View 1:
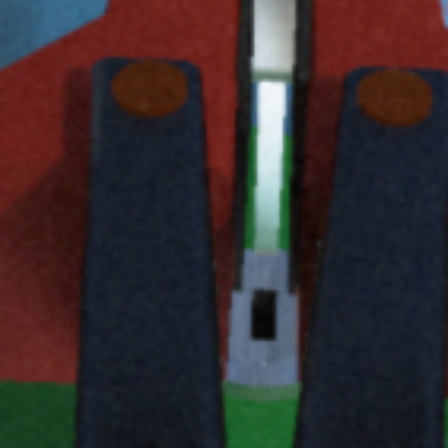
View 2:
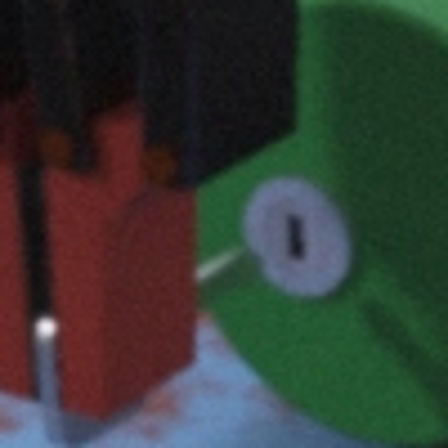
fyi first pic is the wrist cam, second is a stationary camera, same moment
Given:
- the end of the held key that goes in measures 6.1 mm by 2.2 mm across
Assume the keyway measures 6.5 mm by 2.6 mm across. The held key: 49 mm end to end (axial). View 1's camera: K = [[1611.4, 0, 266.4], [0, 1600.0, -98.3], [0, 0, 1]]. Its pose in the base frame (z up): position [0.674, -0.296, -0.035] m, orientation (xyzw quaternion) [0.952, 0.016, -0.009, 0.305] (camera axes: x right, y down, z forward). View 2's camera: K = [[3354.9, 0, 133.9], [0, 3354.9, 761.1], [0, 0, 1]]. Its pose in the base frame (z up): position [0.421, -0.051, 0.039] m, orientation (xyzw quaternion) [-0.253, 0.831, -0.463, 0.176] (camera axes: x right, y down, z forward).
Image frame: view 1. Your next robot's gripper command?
It's lined up and straight, so guide it straight in.
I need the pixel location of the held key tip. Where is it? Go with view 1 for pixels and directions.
(266, 247)
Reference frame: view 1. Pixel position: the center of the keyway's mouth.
(263, 314)
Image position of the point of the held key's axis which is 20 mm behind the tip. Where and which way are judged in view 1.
(271, 94)
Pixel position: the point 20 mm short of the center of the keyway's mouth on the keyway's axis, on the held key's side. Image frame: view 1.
(269, 172)
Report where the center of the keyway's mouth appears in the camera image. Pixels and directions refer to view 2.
(296, 237)
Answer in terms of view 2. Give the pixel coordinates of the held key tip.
(256, 260)
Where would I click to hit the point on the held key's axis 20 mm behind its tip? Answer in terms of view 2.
(174, 310)
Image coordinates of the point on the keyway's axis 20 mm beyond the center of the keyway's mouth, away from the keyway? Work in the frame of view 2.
(216, 286)
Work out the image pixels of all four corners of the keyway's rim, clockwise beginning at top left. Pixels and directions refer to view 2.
(287, 214), (302, 218), (304, 260), (289, 257)
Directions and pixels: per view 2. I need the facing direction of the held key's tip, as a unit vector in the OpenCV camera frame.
[0.58, -0.44, 0.68]
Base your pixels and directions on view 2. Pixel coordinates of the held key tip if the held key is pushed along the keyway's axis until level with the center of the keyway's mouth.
(296, 236)
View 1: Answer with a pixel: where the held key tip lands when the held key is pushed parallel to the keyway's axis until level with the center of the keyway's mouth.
(263, 316)
